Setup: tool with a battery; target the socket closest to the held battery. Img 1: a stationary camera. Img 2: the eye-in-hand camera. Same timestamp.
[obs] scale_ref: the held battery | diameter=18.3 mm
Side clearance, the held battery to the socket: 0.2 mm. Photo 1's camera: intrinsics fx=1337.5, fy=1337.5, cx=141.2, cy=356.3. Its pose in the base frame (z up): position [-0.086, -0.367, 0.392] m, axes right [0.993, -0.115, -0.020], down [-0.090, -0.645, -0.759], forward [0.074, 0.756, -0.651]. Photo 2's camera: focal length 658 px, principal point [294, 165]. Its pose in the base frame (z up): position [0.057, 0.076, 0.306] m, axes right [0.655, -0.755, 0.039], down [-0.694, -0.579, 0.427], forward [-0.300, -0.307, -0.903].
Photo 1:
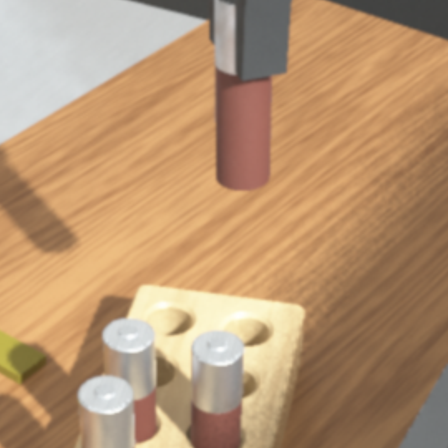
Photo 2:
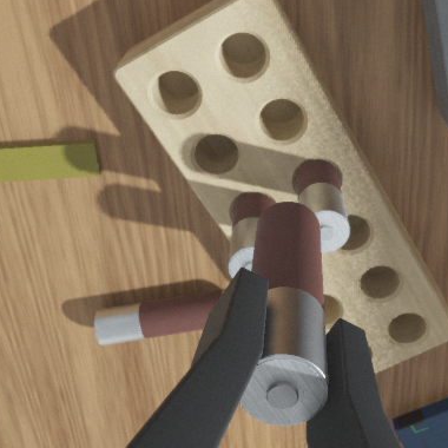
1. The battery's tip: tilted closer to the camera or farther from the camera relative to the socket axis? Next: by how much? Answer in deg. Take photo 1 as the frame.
closer, 3°
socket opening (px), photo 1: [231, 380]
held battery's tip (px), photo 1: [242, 177]
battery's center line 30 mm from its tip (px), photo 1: [243, 97]
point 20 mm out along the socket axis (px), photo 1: [233, 340]
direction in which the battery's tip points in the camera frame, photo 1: [0.04, 0.79, 0.61]
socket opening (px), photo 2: [281, 121]
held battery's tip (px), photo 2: [288, 229]
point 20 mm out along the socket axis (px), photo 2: [282, 140]
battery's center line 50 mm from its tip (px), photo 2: [284, 342]
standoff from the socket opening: 89.9 mm
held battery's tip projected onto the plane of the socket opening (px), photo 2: [281, 116]
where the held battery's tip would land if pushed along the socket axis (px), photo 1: [235, 377]
